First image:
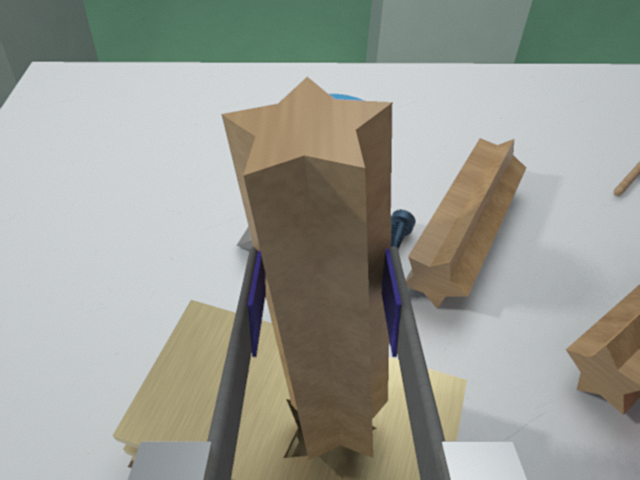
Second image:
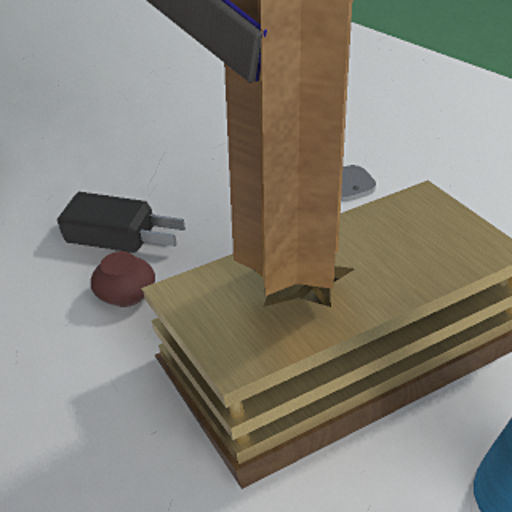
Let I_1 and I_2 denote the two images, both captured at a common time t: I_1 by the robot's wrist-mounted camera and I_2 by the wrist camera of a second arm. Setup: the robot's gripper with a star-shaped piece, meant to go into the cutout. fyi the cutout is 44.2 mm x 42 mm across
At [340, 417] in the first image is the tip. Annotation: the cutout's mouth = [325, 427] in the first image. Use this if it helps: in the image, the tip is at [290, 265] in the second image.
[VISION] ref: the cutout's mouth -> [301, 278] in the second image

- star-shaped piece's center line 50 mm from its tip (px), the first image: [332, 354]
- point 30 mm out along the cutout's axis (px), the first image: [326, 399]
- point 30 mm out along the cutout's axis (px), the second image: [294, 216]
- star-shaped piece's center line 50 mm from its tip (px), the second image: [291, 151]
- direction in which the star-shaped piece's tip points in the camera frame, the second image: [-0.09, 0.74, 0.67]
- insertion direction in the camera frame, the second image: [0.02, 0.73, 0.68]
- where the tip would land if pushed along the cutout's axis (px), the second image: [292, 286]
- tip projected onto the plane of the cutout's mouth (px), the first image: [339, 426]
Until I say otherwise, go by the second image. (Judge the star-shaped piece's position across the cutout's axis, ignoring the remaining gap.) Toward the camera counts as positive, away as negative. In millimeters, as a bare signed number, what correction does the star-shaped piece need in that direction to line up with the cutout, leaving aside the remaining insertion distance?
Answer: -4.6
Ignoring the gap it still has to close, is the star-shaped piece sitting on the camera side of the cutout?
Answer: Yes
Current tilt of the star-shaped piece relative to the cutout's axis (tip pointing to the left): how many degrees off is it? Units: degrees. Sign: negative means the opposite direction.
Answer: 6
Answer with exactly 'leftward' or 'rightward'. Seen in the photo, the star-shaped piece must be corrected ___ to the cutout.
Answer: rightward
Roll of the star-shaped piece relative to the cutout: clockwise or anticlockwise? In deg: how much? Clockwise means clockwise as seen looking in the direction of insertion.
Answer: anticlockwise, 18°
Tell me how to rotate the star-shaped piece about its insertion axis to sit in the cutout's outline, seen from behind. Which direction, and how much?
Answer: Clockwise, 18 degrees
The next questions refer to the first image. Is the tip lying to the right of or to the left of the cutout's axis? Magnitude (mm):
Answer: right, 6.1 mm
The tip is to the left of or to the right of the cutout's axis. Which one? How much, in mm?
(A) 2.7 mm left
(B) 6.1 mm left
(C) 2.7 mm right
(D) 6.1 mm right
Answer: D
